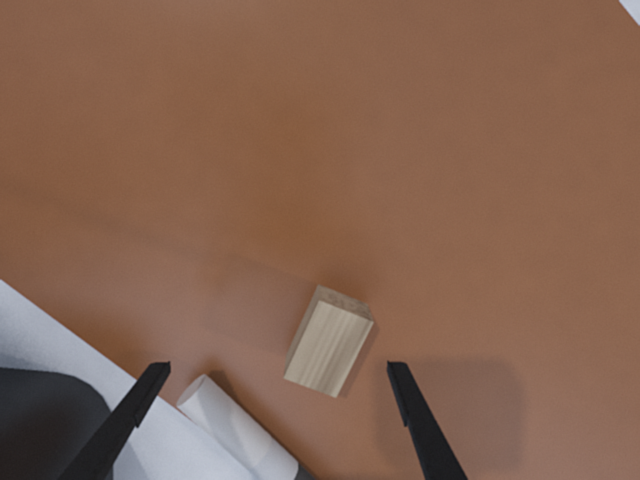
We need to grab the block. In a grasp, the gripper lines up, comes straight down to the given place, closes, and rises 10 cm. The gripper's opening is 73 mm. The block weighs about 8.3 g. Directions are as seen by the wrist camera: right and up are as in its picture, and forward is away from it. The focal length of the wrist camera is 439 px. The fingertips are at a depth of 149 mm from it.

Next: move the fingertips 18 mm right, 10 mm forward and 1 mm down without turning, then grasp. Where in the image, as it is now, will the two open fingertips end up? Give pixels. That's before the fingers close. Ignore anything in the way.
[229, 361] and [430, 361]

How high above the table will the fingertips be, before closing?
26 mm

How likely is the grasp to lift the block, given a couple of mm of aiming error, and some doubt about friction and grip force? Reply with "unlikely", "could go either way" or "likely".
unlikely
